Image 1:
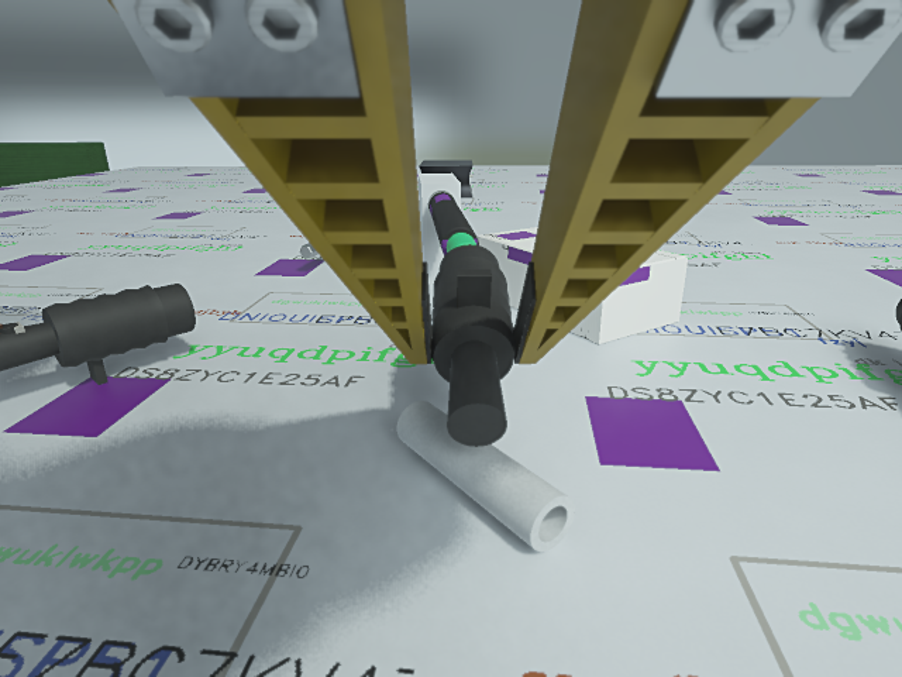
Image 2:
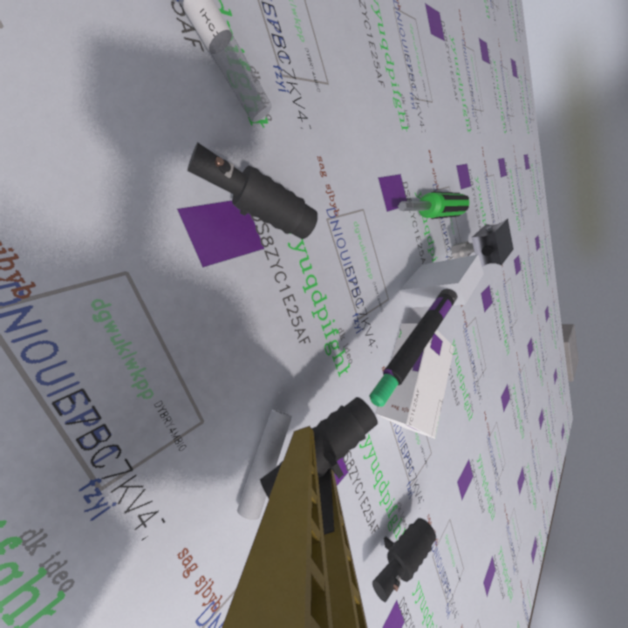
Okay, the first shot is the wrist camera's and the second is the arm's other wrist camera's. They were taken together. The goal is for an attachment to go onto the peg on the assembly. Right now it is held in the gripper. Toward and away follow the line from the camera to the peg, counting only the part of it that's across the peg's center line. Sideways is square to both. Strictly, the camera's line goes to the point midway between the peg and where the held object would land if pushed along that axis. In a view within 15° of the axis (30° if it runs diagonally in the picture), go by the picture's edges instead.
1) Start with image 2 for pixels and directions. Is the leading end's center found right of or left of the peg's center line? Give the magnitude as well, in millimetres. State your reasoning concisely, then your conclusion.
Leading end at (366, 410), peg at (374, 402)
Gap along the axis ≈ 5.7 mm
Pushed straight on, it lands at (372, 401)
Its miss has a component of 2.4 px left
Scale that way ≈ 2.08 px/mm
Offset = 2.4 / 2.08 = 1.2 mm
Answer: Left, 1.2 mm
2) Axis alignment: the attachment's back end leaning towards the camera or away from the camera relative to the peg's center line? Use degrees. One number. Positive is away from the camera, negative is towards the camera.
7
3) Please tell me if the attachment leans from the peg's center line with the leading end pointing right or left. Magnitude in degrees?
Right, 14°
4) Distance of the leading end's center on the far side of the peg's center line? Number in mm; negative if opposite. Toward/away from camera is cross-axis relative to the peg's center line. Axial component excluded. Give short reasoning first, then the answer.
Image 2: leading end at (366, 410), peg at (374, 402)
Image 1: leading end at (469, 271), peg at (466, 260)
Let g be the gap along the axis, d the offset away from image 2's camera, and s the offset to the right in image 2
s ≈ -1.1 mm
In image 2 it looks 5.6 mm out along the axis: 0.9 g + 0.44 d = 5.6
In image 1 it looks 2.9 mm out along the axis: 0.26 g + 0.88 d - 0.4 s = 2.9
Solving: g = 5.7 mm, d = 1.1 mm
Answer: 1.1
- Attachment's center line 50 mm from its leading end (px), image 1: (475, 396)
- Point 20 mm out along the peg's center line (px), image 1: (475, 279)
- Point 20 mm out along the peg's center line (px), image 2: (353, 434)
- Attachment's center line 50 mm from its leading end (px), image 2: (282, 478)
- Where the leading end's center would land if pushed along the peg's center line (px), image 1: (467, 265)
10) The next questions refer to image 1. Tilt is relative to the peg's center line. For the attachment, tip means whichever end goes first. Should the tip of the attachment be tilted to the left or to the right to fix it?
The tip should be tilted to the left.
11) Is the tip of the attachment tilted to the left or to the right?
The tip is tilted to the right.
